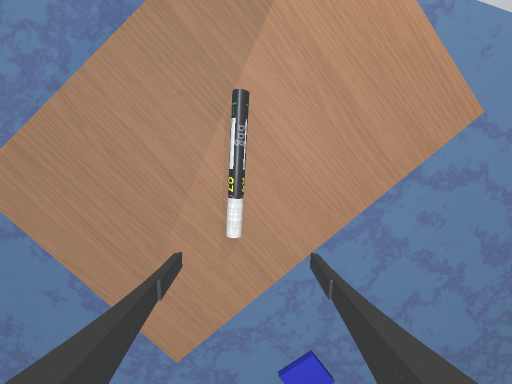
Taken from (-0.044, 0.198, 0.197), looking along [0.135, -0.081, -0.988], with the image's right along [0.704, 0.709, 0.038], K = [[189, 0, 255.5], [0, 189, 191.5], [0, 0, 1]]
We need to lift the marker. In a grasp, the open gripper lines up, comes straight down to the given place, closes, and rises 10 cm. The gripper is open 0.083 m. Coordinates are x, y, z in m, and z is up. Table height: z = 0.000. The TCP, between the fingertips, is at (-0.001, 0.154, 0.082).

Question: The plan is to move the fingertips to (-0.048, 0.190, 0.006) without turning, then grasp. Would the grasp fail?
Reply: No.

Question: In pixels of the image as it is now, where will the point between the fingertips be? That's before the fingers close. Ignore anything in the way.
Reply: (239, 165)

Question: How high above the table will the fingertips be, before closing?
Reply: 0.006 m

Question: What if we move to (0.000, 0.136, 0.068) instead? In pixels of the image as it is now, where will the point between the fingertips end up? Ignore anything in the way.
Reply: (231, 266)

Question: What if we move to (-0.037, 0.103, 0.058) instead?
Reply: (168, 257)

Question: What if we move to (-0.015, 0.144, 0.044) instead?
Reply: (228, 233)

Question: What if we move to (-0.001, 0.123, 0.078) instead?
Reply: (215, 286)
